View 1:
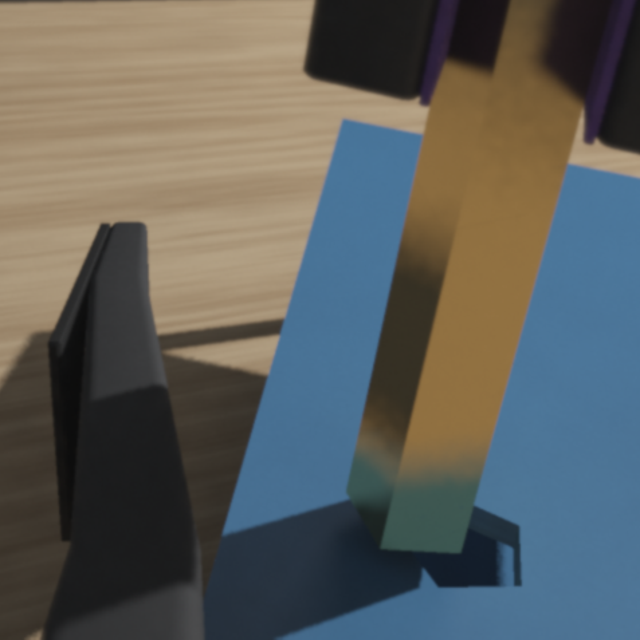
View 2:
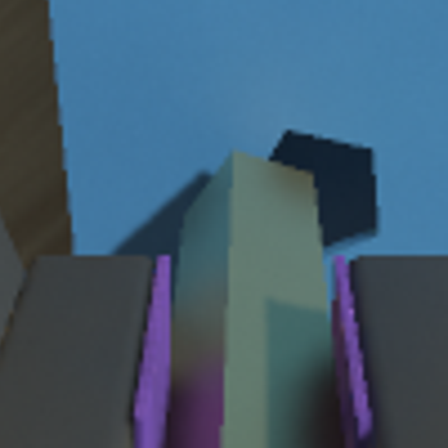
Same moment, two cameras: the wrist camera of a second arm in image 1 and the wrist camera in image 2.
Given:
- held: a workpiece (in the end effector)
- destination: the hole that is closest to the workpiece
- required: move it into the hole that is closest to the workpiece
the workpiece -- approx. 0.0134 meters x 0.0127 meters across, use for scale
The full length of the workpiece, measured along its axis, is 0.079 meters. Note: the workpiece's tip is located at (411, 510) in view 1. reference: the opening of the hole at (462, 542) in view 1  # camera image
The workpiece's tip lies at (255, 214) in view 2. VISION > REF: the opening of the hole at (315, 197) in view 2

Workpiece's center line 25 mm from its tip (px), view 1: (460, 309)
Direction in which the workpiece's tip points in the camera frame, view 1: [-0.15, 0.90, 0.41]
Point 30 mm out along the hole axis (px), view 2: (326, 286)
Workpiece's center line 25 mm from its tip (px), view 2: (255, 290)
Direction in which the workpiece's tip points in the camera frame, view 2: [-0.01, -0.18, 0.98]
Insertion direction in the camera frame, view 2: [-0.01, -0.18, 0.98]
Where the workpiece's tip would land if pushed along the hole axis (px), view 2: (255, 206)
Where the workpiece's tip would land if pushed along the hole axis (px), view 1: (405, 532)
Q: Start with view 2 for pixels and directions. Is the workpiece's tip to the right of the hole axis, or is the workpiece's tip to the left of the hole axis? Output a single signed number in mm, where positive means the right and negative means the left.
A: -6.0
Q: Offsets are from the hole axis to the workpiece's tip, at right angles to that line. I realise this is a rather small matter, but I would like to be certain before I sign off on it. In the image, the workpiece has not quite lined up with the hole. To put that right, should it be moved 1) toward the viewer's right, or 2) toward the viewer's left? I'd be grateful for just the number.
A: 1
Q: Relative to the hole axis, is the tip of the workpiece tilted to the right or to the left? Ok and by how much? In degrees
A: 0°
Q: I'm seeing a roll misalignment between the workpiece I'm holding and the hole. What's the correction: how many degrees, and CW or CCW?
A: 5° CCW
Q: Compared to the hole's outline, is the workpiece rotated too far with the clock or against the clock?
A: with
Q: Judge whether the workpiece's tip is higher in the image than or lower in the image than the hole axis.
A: Lower
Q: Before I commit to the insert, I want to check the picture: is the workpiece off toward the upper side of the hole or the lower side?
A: It's off toward the lower side in the picture.
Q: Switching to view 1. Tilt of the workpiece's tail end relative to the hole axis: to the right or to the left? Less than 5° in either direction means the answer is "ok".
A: ok
